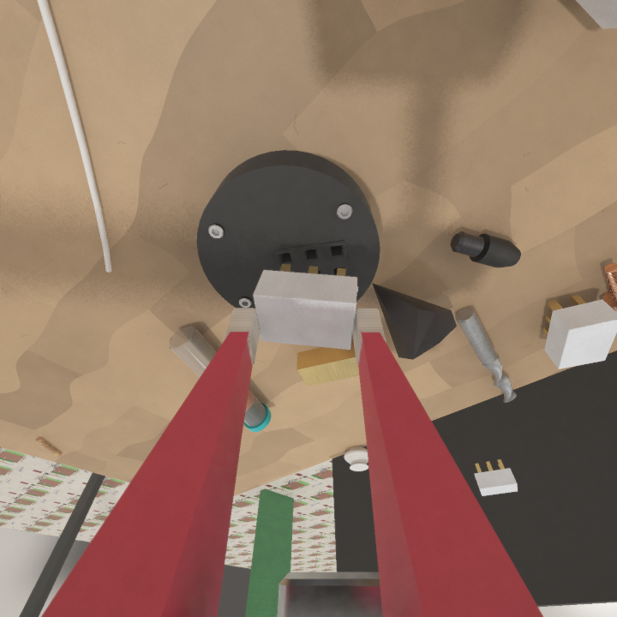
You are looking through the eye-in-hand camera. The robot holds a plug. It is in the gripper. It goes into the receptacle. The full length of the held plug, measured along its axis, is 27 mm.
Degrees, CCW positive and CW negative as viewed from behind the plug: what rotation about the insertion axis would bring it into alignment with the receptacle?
9°
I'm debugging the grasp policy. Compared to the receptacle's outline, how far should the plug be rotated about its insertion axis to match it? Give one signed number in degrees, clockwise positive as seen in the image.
-9°
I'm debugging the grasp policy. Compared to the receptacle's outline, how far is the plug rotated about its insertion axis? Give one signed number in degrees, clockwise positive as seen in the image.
9°
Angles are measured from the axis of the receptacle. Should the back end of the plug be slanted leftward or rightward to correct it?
It should be slanted rightward.
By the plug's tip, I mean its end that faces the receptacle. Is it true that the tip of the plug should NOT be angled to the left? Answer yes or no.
no
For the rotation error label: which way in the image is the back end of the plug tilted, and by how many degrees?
Left, 7°
